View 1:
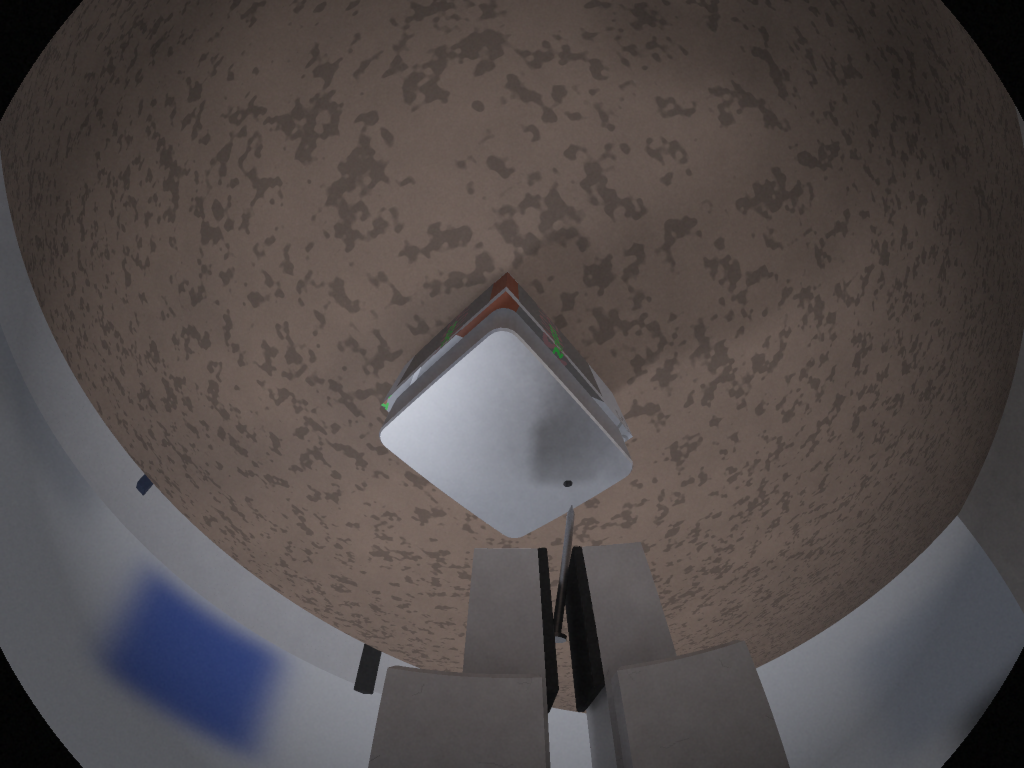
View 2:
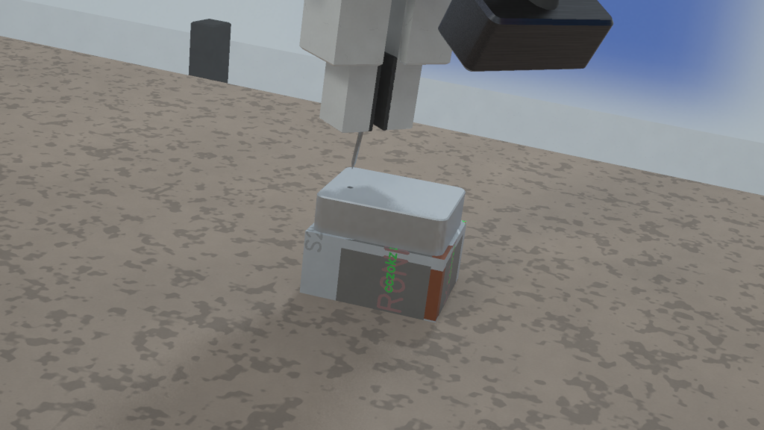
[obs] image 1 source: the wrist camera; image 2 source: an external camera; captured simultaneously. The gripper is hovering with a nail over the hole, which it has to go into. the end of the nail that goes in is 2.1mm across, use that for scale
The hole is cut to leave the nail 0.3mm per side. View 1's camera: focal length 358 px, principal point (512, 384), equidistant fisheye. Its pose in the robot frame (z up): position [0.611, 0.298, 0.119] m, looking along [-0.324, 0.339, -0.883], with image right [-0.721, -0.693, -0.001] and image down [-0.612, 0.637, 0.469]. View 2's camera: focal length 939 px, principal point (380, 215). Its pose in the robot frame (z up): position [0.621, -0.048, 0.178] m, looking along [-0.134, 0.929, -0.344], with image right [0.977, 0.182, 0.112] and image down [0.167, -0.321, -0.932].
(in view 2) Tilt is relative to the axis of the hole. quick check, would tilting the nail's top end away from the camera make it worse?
yes
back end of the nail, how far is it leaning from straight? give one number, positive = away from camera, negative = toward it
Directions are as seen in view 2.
+8.5°
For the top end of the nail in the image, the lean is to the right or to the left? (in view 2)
right
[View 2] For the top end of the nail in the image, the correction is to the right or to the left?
left
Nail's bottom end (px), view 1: (571, 505)
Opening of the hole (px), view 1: (567, 483)
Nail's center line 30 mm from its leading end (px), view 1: (559, 607)
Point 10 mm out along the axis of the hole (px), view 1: (572, 509)
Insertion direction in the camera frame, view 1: [0.00, -0.47, 0.88]
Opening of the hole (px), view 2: (350, 187)
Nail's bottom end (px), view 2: (352, 169)
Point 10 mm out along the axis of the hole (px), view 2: (352, 165)
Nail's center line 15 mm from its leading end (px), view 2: (360, 135)
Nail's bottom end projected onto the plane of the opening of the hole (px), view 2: (350, 187)
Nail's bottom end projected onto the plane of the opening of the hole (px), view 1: (568, 483)
